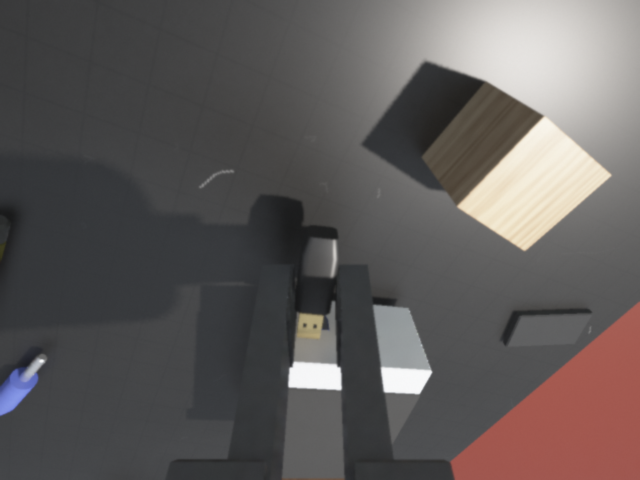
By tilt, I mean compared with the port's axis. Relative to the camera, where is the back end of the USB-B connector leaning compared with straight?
Away from the camera
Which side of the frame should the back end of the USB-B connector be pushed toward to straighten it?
Right
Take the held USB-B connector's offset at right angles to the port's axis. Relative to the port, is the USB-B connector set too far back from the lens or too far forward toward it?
Too far forward toward the lens, 8.5 mm.
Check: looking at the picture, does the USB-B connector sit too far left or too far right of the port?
Too far left
